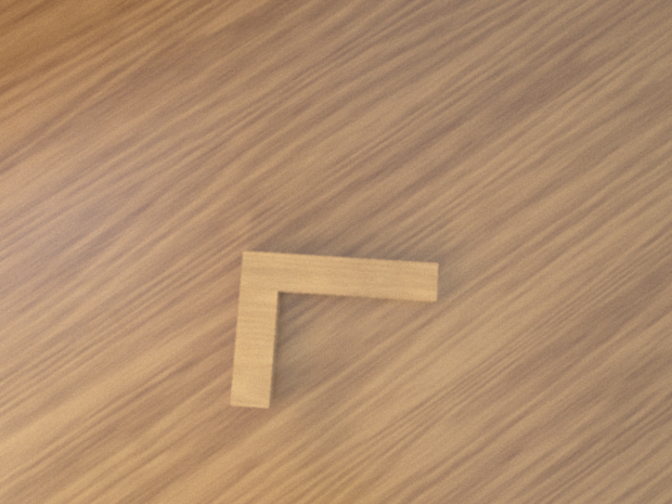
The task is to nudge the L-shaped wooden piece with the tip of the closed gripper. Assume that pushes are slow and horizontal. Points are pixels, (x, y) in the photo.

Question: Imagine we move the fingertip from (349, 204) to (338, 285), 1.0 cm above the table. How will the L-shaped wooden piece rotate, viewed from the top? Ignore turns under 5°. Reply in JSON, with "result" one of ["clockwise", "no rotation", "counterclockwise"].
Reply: {"result": "clockwise"}
